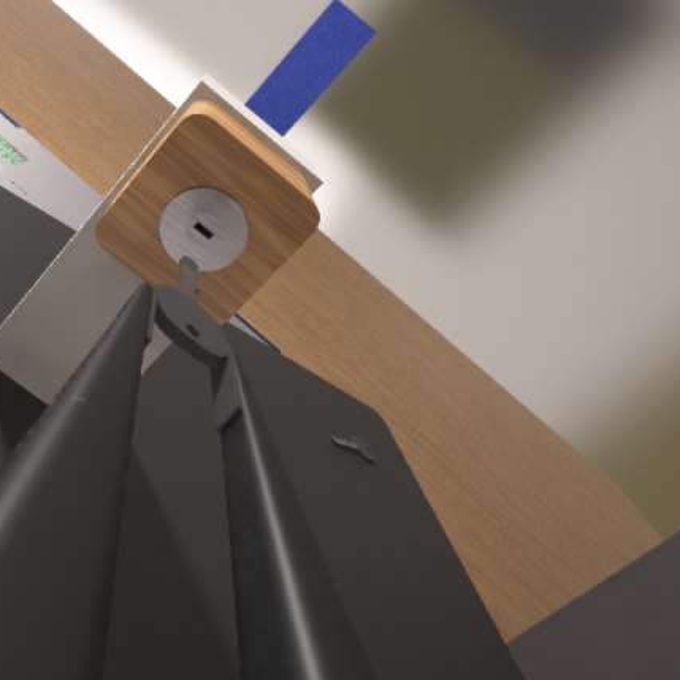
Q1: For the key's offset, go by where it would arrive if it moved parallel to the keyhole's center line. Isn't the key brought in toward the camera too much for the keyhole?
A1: No

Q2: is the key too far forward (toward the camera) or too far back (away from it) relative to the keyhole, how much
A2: too far back, 4 mm

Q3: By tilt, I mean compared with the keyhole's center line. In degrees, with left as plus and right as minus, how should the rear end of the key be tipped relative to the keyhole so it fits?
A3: +4°

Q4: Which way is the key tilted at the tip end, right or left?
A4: Left

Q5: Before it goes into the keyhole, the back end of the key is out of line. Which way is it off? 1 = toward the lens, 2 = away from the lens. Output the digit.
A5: 1

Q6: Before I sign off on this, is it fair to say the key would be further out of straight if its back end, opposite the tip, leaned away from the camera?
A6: No

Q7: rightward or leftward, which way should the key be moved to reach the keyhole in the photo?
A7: rightward
